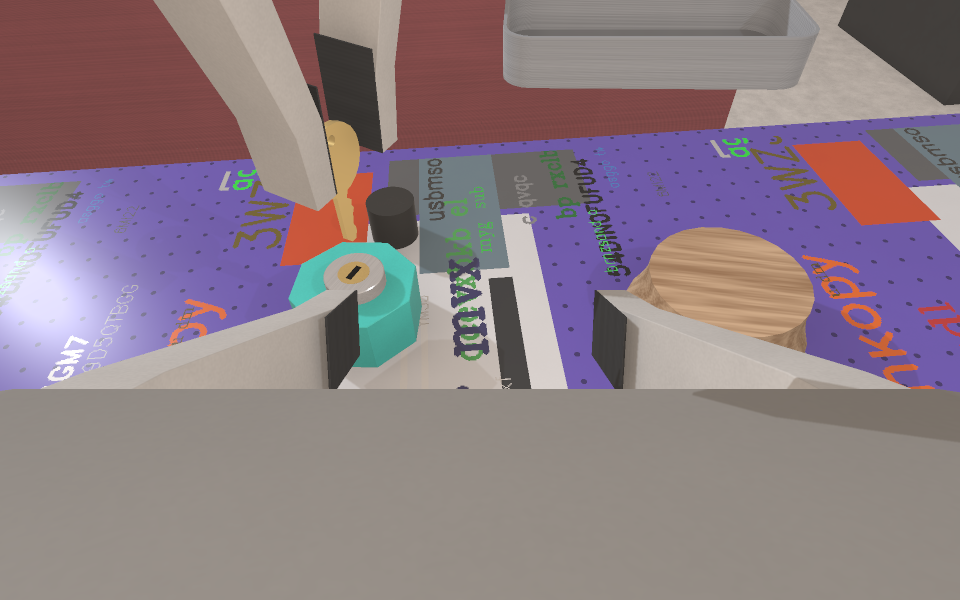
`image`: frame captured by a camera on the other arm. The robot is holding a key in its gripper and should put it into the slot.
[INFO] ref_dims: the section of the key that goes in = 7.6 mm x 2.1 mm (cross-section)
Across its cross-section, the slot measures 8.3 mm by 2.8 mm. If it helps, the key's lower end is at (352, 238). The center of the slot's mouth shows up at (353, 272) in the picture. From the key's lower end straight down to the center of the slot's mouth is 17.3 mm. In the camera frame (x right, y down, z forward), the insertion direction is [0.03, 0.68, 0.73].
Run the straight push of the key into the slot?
Not yet. Shift the key 3.0 mm left and 0.8 mm toward the camera. Then slide it straight in.
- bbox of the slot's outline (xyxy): [345, 265, 361, 279]
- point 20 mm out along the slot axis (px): (344, 236)
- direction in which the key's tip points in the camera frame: [0.03, 0.68, 0.73]
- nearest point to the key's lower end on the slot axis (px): (345, 241)
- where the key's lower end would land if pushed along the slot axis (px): (360, 269)
